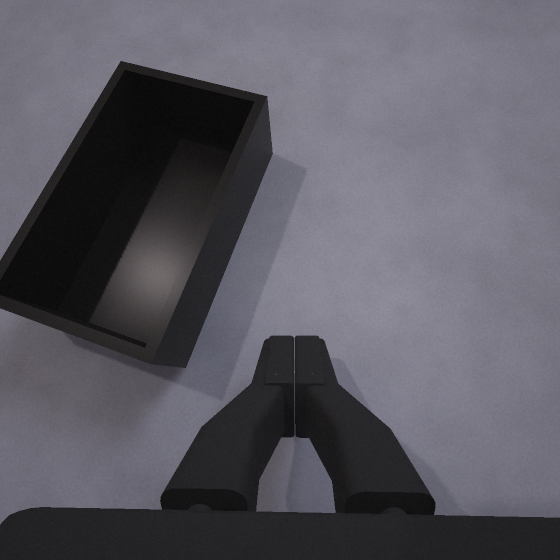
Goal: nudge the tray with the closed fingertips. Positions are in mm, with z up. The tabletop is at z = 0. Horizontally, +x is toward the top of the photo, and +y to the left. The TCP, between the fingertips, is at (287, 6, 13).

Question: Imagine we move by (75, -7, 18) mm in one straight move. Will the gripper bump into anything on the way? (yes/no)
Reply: no
